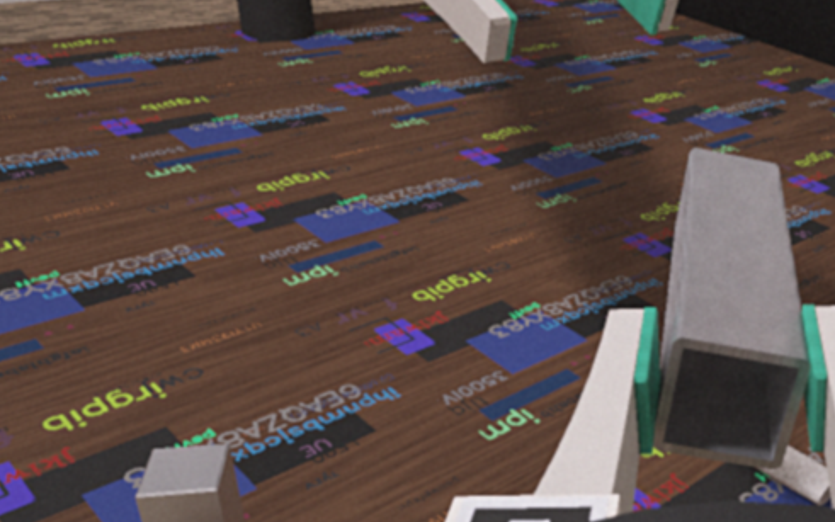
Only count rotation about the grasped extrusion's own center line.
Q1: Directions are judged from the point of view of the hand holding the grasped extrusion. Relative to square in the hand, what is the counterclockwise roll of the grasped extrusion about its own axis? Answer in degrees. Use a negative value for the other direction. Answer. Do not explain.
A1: -13

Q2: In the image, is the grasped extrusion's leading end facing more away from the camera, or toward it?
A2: Away
